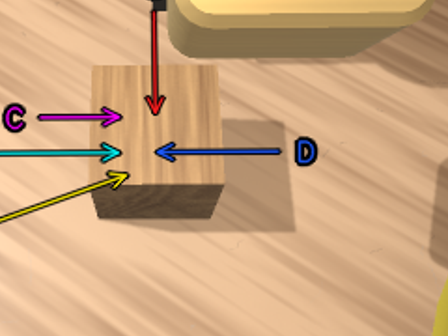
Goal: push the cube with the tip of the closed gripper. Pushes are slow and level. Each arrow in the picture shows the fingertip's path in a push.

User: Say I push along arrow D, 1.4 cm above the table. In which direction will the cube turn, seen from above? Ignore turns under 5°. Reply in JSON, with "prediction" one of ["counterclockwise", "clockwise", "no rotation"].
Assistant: {"prediction": "no rotation"}
